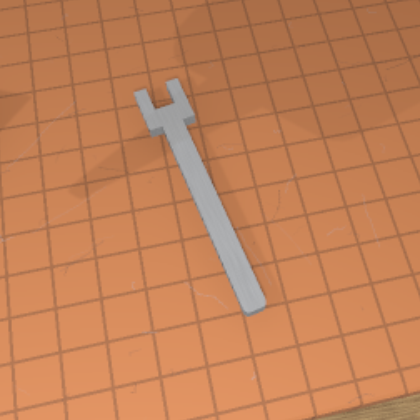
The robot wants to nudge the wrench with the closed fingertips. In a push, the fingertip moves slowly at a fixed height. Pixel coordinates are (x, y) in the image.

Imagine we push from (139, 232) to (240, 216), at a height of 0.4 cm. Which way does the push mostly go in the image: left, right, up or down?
right

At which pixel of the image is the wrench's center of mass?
(197, 180)

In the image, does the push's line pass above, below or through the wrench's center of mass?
Below it

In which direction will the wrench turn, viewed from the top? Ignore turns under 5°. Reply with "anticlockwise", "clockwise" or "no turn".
anticlockwise
